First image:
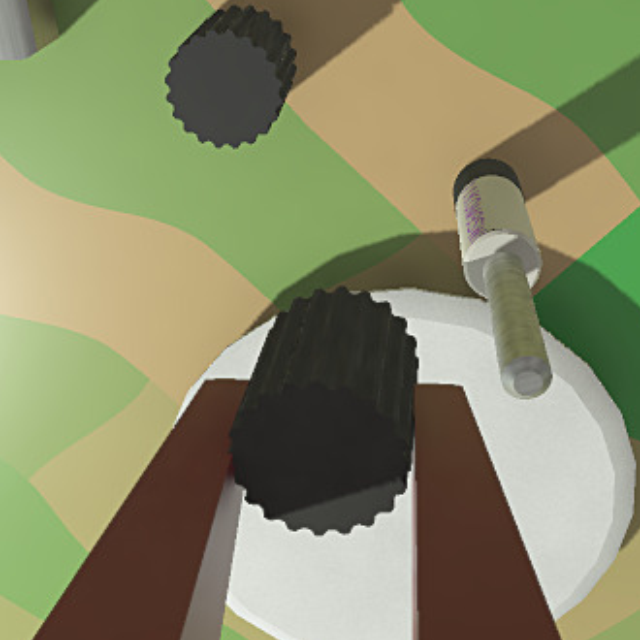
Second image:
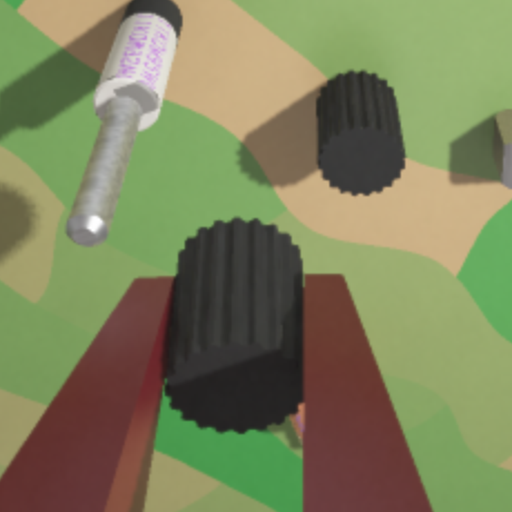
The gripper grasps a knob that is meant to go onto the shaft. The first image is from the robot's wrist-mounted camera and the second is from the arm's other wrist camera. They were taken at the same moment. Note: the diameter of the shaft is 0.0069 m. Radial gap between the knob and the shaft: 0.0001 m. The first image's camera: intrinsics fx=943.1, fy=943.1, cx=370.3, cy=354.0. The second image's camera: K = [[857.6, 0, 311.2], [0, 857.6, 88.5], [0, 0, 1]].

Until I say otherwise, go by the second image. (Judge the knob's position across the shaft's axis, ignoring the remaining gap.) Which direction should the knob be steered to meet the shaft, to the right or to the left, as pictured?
It should be steered to the left.
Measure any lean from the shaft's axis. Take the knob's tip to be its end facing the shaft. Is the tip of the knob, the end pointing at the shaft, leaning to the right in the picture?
No
